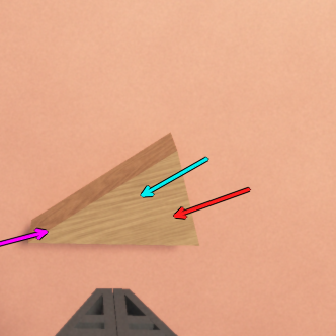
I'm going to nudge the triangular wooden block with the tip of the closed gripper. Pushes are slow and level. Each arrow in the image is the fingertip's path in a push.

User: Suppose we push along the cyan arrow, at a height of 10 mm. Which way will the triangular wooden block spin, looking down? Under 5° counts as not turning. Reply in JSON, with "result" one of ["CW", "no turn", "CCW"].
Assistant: {"result": "no turn"}
